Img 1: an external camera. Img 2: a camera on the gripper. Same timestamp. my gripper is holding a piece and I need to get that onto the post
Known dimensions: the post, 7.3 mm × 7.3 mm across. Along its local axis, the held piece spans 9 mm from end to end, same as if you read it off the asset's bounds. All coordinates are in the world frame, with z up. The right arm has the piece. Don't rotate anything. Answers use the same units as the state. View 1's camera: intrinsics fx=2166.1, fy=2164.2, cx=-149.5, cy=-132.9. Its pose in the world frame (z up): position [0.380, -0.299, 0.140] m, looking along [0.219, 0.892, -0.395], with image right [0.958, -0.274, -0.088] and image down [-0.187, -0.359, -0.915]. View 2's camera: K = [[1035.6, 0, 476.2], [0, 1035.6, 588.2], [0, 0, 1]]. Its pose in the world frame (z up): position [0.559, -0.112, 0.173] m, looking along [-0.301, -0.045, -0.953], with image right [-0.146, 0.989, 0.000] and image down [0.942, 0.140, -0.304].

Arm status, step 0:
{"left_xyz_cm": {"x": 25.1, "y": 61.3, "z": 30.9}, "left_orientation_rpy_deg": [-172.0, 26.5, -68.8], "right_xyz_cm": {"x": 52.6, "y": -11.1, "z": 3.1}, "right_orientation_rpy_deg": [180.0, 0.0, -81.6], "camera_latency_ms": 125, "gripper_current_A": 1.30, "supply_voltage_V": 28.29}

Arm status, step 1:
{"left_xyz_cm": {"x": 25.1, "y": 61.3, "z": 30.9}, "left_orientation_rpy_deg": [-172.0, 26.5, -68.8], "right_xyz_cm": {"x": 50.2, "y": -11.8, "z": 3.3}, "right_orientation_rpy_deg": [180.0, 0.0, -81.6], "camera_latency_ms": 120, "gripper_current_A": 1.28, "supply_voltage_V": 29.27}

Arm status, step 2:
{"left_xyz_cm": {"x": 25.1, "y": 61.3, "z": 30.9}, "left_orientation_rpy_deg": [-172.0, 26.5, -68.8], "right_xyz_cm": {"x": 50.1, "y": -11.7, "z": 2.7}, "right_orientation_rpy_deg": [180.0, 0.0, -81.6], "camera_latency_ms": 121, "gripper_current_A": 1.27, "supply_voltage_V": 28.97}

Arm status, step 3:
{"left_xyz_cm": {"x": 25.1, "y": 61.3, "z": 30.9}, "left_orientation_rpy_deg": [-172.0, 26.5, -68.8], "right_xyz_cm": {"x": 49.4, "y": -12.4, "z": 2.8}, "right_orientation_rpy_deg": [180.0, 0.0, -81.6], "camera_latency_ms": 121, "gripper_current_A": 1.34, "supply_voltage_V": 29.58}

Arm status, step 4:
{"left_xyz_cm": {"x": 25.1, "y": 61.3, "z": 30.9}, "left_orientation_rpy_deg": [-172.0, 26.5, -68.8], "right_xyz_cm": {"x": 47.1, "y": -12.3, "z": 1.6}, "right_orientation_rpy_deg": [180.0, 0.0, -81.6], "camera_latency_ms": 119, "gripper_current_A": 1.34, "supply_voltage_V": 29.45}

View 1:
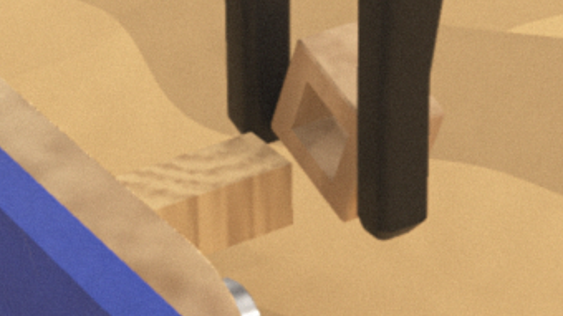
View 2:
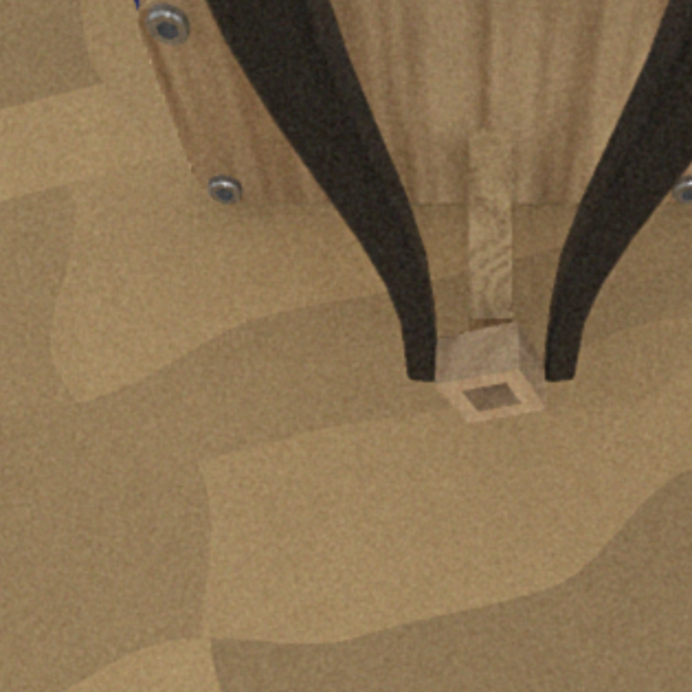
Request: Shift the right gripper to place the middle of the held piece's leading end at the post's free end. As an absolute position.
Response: {"x": 46.5, "y": -12.4, "z": 1.2}
